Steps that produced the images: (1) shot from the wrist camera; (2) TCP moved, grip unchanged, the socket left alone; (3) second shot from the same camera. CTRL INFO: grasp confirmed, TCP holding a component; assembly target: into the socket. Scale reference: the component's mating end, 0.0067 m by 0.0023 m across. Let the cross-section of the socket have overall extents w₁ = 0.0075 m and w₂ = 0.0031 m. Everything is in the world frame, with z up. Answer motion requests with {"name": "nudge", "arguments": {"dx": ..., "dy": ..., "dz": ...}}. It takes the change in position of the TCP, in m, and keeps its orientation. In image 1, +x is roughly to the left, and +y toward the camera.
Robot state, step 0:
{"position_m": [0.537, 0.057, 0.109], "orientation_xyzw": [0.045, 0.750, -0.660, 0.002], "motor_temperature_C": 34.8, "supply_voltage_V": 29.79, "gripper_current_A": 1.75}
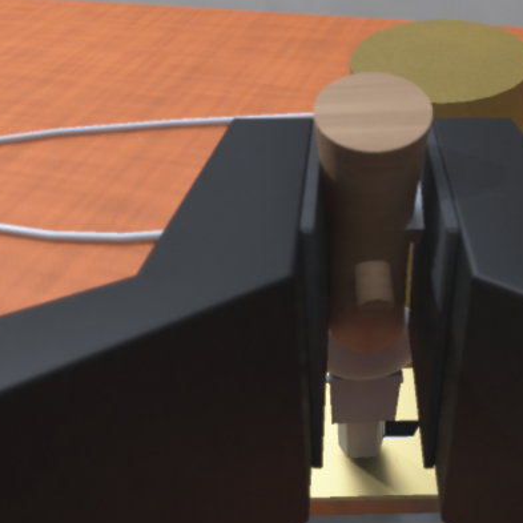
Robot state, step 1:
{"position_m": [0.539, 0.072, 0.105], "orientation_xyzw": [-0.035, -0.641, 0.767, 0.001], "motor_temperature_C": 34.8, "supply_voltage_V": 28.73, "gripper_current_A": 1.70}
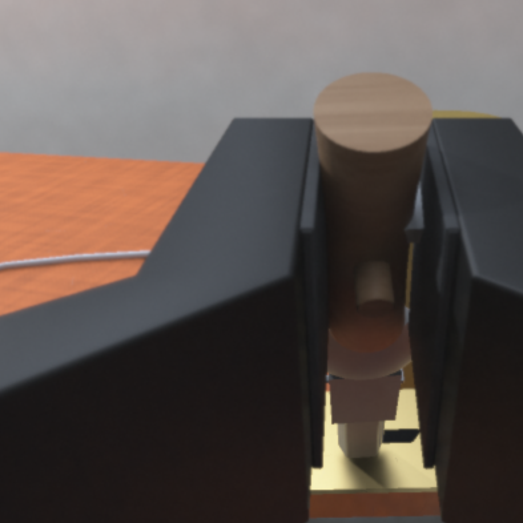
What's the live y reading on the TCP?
0.072
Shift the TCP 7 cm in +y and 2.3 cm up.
{"name": "nudge", "arguments": {"dx": 0.000, "dy": 0.070, "dz": 0.023}}
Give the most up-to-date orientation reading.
[-0.035, -0.641, 0.767, 0.001]
